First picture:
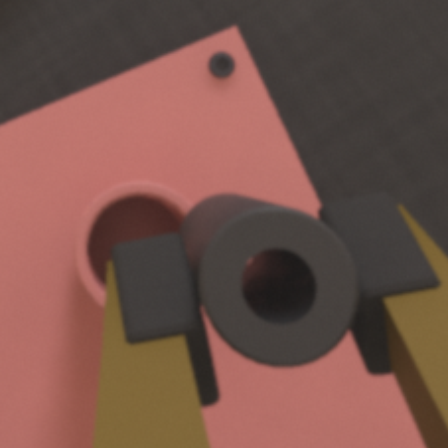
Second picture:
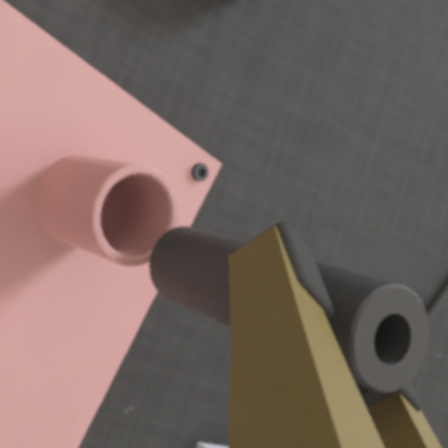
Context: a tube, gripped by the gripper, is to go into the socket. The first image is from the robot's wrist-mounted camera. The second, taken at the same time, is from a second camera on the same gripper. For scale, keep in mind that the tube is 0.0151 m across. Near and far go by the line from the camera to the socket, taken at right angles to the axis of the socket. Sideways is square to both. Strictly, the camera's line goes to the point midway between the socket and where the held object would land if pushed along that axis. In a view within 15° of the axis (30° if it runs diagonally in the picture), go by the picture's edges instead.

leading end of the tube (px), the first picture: (229, 245)
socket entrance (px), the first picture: (142, 251)
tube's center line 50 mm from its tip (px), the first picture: (271, 280)
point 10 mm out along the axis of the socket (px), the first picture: (145, 254)
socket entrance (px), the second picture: (137, 215)
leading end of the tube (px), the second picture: (181, 263)
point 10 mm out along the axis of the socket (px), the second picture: (164, 223)
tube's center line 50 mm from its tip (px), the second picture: (362, 328)
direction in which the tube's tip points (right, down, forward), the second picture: [-0.45, 0.02, 0.89]
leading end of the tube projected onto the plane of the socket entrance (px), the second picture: (170, 259)
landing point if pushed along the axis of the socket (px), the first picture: (226, 244)
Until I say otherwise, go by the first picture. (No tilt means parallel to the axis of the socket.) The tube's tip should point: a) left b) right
a
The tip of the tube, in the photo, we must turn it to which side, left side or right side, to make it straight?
left
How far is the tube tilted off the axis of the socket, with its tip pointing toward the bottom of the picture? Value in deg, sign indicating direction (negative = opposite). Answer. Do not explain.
-2
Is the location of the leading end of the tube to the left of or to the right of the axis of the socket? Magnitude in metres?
right, 0.013 m
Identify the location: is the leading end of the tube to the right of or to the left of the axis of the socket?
right
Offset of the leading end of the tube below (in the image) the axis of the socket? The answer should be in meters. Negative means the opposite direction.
-0.001
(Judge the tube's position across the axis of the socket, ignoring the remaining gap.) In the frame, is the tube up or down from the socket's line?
It's up from the line in the frame.
